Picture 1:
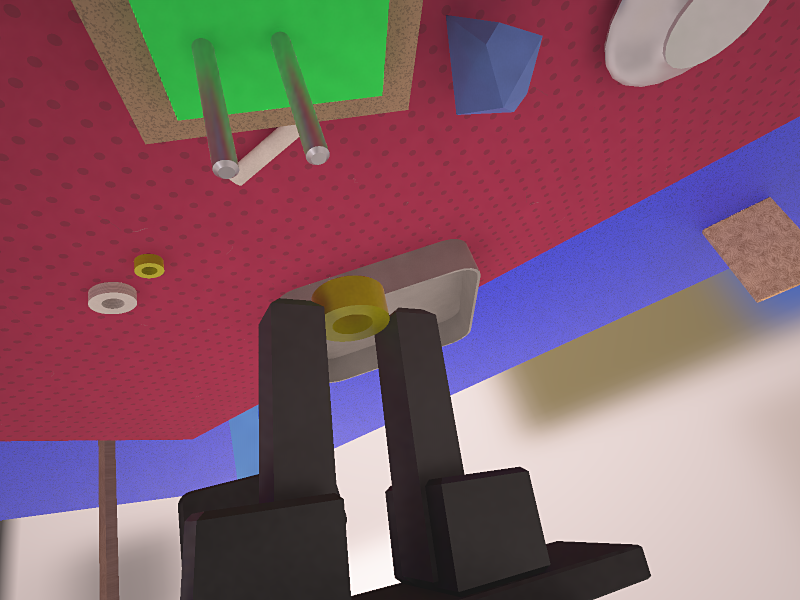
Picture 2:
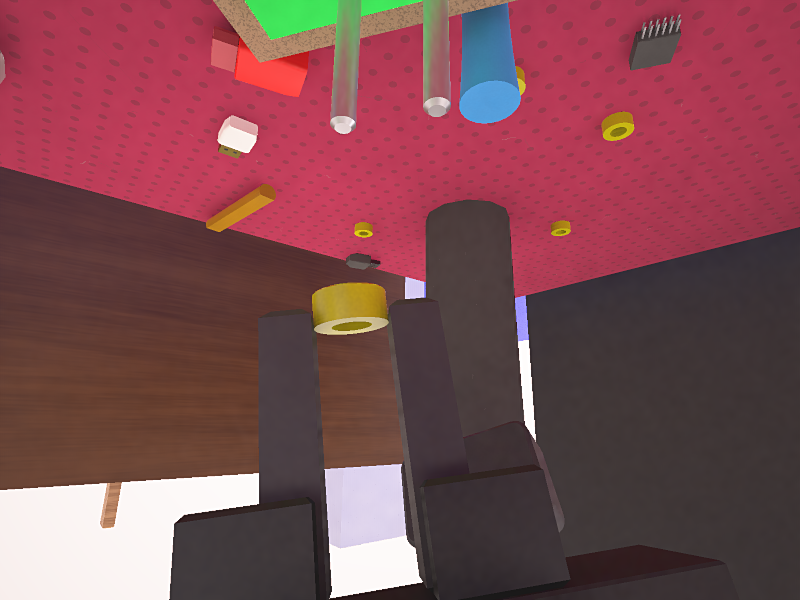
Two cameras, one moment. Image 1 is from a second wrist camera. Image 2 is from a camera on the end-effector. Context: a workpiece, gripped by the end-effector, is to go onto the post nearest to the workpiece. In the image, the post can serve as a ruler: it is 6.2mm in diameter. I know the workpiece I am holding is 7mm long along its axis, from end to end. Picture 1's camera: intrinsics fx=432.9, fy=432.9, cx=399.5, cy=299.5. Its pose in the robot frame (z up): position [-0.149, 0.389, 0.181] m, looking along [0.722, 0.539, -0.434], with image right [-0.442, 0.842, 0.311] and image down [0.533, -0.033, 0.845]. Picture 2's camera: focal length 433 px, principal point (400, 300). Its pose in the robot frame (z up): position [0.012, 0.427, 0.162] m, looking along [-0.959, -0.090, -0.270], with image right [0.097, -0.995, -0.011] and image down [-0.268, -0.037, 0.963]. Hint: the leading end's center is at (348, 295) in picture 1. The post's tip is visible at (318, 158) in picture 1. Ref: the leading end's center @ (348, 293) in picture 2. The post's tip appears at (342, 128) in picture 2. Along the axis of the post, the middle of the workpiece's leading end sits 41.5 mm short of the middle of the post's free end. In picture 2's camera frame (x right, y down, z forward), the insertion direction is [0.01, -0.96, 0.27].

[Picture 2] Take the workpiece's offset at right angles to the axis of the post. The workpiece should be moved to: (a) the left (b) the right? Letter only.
a

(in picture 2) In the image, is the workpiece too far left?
No

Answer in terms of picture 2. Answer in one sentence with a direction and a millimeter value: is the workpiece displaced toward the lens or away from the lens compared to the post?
It is displaced 1.0 mm toward the lens.
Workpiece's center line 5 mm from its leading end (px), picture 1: (351, 315)
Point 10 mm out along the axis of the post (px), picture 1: (328, 187)
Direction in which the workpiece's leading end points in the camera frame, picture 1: [-0.19, -0.85, 0.50]
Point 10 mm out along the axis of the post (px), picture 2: (340, 165)
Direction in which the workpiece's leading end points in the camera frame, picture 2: [-0.12, -0.96, 0.26]
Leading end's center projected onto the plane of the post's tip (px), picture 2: (356, 127)
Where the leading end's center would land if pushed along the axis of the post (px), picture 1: (306, 159)
